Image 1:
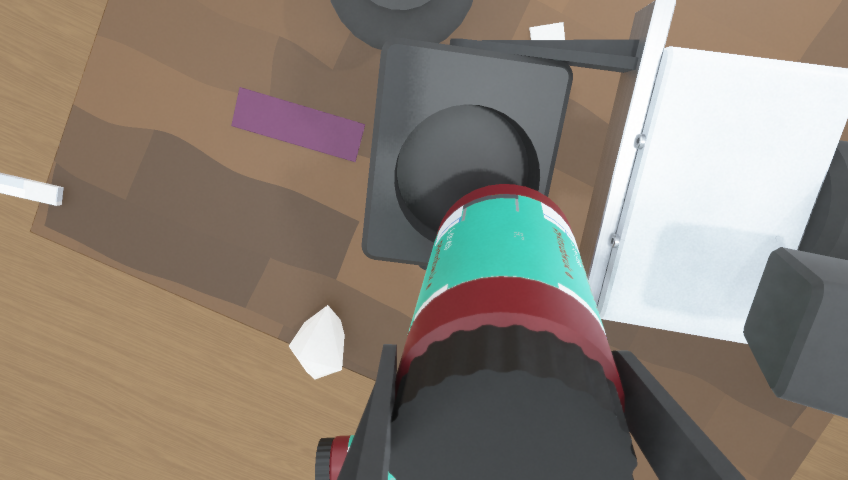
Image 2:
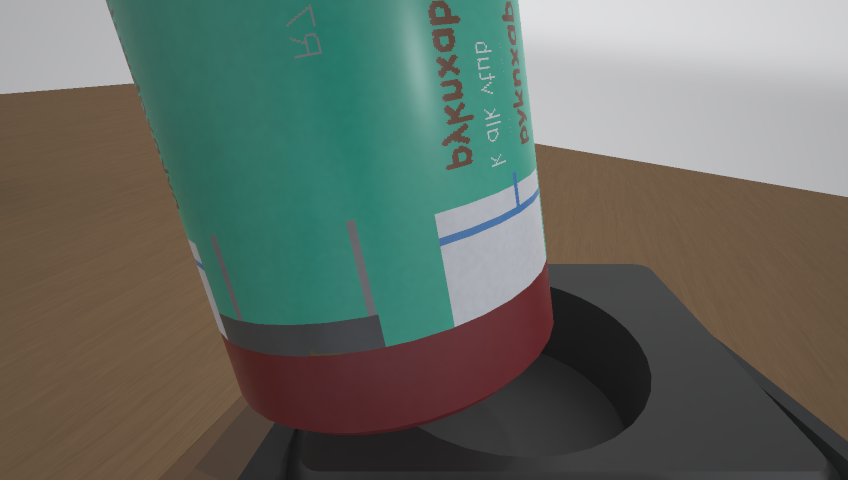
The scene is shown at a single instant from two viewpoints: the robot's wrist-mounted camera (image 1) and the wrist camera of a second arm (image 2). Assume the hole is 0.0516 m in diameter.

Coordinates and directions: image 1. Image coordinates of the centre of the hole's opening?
(467, 180)

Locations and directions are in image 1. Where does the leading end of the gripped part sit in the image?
(503, 245)

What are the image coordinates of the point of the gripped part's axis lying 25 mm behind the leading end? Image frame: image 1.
(503, 283)

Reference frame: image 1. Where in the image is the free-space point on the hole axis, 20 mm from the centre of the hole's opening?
(472, 190)

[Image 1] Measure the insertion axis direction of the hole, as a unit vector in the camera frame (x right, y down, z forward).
[0.00, -0.28, 0.96]

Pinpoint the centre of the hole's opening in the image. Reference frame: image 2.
(503, 343)

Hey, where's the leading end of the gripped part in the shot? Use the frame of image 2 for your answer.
(399, 337)

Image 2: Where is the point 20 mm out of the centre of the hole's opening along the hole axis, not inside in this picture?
(511, 248)

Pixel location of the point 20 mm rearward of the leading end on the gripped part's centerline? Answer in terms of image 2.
(371, 211)

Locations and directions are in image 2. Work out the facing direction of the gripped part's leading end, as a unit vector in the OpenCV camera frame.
[0.18, 0.94, 0.29]

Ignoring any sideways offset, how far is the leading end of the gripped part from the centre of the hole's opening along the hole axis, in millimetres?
12 mm

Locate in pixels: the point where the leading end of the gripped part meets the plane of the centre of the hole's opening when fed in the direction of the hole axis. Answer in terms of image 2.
(400, 398)

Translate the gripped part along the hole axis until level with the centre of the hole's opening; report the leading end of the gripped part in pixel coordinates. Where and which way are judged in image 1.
(497, 236)

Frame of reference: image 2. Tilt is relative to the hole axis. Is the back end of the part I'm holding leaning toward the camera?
No.

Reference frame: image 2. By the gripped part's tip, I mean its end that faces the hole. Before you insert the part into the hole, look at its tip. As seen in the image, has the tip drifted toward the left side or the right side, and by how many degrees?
The right side, 11 degrees

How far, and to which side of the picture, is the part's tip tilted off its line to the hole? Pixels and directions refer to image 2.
11° to the right

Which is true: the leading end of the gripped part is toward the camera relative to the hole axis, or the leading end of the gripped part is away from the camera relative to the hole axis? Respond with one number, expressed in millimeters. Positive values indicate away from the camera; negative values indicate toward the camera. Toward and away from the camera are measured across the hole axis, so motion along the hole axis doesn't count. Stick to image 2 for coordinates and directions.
-16

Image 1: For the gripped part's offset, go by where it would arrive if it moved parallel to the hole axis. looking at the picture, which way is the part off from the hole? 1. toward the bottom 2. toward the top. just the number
1

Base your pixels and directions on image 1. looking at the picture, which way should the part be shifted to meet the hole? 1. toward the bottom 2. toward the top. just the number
2
